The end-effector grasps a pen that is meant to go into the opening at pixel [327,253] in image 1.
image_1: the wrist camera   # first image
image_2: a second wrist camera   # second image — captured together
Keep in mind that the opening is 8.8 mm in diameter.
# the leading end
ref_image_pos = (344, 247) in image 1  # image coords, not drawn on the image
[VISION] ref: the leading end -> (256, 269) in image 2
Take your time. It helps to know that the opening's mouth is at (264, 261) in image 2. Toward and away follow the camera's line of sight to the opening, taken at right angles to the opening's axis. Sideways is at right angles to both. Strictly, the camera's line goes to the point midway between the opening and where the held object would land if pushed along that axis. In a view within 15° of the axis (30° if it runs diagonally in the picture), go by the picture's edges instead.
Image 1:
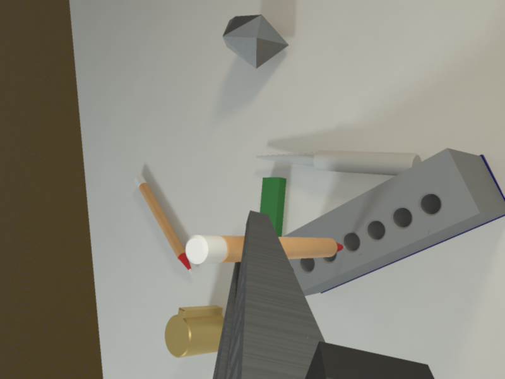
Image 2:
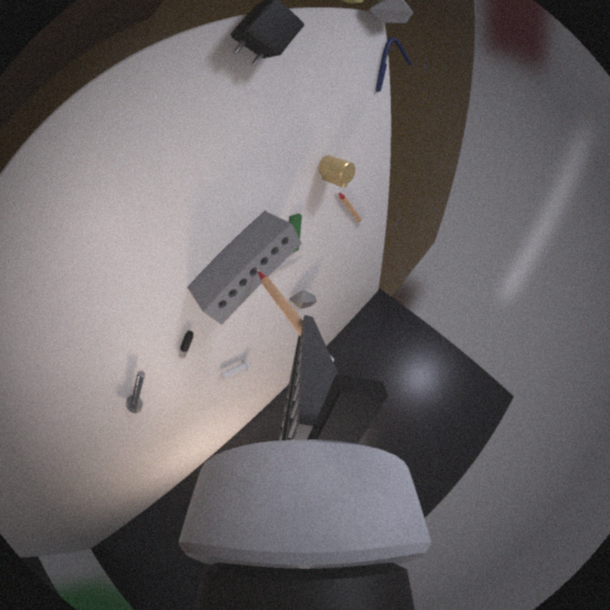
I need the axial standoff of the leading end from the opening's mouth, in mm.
1

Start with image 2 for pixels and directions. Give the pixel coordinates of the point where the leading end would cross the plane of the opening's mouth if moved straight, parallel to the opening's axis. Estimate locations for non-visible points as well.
(256, 268)

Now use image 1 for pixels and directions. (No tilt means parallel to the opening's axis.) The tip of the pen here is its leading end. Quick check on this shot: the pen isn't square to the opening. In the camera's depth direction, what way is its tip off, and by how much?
Away from the camera, 9°

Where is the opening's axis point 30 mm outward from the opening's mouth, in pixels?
(291, 257)

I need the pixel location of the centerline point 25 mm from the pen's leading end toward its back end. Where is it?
(322, 247)

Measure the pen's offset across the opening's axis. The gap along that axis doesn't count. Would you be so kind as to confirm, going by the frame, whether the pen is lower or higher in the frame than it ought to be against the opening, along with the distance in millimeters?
Higher, 2 mm

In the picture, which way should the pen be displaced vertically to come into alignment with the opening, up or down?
Down

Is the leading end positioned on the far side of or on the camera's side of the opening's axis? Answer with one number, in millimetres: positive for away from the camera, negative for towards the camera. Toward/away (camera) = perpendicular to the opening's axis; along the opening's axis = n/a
-10

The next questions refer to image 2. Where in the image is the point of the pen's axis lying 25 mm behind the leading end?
(268, 284)

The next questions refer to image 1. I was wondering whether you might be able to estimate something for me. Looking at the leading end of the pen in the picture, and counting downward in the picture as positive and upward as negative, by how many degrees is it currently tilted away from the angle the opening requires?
+2°

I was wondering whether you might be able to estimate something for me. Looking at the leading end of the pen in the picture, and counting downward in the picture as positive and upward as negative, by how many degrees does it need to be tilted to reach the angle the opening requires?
-2°

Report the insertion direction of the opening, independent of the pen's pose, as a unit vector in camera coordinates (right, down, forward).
[0.66, 0.03, 0.75]

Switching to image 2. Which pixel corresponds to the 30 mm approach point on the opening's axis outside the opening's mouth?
(283, 276)

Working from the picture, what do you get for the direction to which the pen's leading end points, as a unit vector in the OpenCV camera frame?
[-0.54, -0.64, 0.55]

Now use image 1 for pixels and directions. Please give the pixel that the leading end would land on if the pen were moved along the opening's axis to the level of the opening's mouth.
(345, 247)

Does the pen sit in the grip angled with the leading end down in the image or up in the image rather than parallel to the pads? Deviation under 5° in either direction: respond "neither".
down
